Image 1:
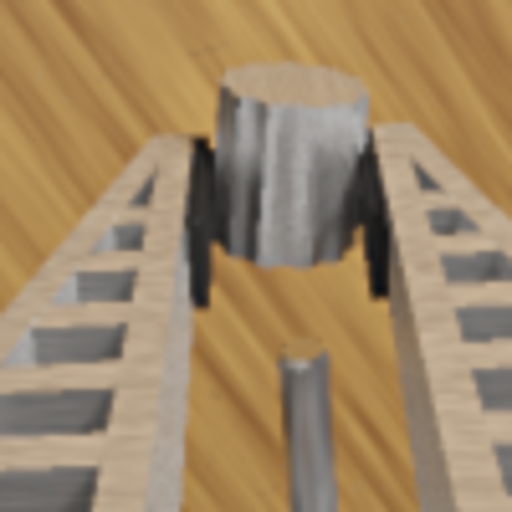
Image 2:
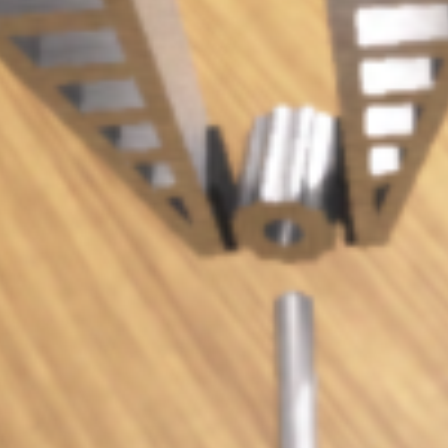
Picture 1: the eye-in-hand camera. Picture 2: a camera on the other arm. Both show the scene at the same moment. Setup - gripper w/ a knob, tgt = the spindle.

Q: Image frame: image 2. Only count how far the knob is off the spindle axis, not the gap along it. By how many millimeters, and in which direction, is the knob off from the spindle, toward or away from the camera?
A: 2.6 mm away from the camera
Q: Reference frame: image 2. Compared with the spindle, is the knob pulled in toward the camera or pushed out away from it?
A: Pushed out
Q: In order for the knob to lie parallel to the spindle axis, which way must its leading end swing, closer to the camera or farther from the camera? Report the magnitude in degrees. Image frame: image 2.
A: 4.9 degrees farther
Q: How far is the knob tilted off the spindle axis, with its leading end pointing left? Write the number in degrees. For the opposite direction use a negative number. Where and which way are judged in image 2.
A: 8.5
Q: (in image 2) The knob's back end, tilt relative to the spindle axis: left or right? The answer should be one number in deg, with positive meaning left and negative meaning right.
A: -8.5
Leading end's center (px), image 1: (282, 237)
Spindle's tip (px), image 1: (302, 349)
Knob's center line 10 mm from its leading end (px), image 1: (288, 151)
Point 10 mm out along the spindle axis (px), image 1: (296, 270)
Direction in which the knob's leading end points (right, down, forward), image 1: [-0.08, 0.98, 0.19]
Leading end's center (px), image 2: (283, 232)
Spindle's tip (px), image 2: (293, 298)
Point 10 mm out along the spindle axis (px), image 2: (291, 238)
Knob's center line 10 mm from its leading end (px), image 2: (291, 180)
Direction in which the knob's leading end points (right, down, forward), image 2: [-0.11, 0.83, -0.54]
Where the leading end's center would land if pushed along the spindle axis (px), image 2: (285, 307)
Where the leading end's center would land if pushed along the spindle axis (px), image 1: (289, 337)
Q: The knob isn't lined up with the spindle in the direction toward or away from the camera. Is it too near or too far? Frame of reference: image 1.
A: Too far
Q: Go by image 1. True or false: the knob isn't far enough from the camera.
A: False
